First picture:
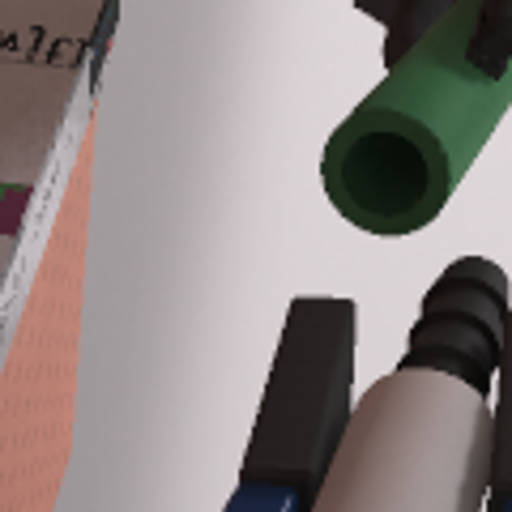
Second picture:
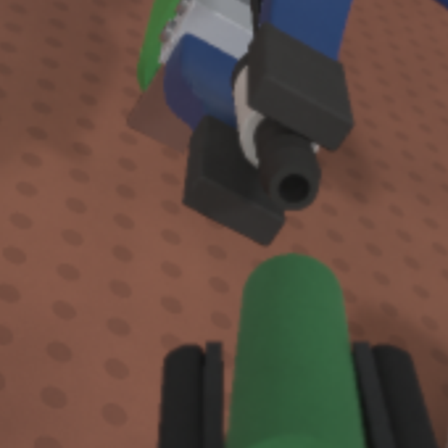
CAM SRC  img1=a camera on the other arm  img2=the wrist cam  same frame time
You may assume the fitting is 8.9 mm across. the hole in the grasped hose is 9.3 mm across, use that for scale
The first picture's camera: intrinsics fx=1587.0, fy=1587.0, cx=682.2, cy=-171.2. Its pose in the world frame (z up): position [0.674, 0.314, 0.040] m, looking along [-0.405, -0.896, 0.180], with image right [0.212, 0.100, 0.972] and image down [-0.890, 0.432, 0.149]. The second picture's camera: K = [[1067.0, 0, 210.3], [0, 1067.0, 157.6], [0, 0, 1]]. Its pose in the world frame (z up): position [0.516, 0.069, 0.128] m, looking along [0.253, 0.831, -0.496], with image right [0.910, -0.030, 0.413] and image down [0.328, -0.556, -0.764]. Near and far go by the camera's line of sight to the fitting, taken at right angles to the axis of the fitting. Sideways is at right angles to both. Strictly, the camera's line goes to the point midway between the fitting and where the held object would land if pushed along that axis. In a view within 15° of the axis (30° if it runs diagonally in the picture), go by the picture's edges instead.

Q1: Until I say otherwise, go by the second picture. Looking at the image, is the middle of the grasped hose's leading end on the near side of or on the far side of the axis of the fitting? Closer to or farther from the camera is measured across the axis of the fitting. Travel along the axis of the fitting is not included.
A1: Far side

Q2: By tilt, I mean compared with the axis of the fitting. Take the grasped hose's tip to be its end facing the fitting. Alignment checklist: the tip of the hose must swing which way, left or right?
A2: left

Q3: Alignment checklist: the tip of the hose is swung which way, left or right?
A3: right

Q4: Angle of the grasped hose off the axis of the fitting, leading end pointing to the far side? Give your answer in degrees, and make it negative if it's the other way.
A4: 8

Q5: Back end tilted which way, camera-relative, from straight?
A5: Toward the camera.
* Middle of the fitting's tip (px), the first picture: (475, 286)
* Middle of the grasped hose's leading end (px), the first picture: (384, 174)
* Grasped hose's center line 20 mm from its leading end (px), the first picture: (436, 109)
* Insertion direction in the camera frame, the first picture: [-0.08, 0.31, -0.95]
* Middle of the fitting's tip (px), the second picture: (294, 188)
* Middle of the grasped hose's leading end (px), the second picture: (292, 300)
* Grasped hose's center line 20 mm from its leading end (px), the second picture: (293, 363)
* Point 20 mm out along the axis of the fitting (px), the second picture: (310, 251)
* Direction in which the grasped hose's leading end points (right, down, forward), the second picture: [0.07, -0.24, 0.97]
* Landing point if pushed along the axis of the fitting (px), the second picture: (286, 272)
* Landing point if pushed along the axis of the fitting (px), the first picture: (362, 219)
